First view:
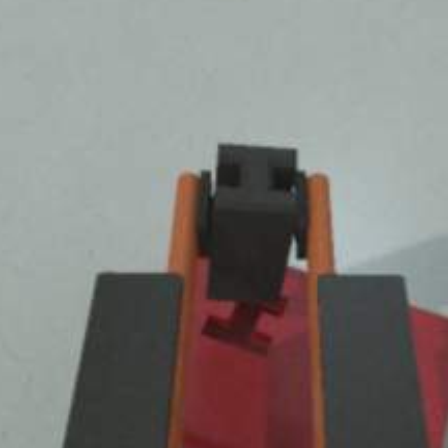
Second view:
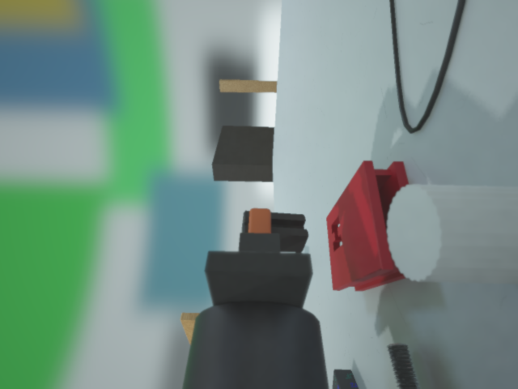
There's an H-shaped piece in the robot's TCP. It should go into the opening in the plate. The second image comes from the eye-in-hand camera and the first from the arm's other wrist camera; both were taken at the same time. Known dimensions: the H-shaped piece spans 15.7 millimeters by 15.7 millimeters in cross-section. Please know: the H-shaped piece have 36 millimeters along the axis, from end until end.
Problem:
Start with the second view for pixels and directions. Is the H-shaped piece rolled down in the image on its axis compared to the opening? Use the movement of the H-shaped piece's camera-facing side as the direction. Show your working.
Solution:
Across its tip, its midline runs from (302, 224) to (305, 243)
Matched to the opening, that would run from (303, 222) to (304, 245)
So it's rolled about 21° up in the image
So: no

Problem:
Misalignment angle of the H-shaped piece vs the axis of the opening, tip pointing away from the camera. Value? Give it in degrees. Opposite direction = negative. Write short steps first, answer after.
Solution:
If it were straight, the H-shaped piece would be seen about 81° from end-on
It's seen about 74° from end-on
Its tail end leans 81 - 74 = 7° closer to the camera, so its tip points farther from the camera
So: +7

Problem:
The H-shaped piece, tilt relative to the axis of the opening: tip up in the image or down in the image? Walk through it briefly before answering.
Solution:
Tip at (304, 233)
30 mm back along its center line: (252, 230)
If it were straight, that would be at (252, 232)
The difference has a component of 1.7 px up in the image
At about 1.77 px/mm, that's 1.7 / 1.77 = 1.0 mm
Its tail end leans asin(1.0 / 30) = 2° that way, so its tip points down in the image
So: down

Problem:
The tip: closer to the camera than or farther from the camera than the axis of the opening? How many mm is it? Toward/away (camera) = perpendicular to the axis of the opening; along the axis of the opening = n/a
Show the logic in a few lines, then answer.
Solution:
The second view: tip at (304, 233), opening at (336, 234)
The first view: tip at (242, 273), opening at (245, 316)
Let g be the gap along the axis, d the offset away from the second view's camera, and s the offset downward in the second view
s ≈ 0.1 mm
In the second view it looks 17.7 mm out along the axis: 0.96 g + 0.27 d = 17.7
In the first view it looks -0.2 mm across the axis (right is positive): -0.74 d - 0.67 s = -0.2
Solving: g = 18.4 mm, d = 0.2 mm
So: 0.2 mm farther
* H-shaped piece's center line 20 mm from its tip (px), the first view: (250, 221)
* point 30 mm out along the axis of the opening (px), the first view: (242, 241)
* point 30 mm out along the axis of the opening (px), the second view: (283, 232)
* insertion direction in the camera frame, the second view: [1.00, 0.02, -0.01]
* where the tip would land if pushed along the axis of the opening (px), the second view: (336, 234)
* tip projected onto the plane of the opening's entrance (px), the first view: (244, 316)
